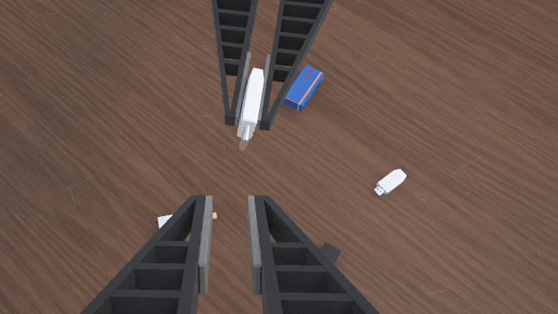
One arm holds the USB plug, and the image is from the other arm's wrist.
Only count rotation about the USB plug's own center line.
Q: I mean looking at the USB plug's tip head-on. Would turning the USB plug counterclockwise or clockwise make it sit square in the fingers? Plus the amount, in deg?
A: counterclockwise, 8°
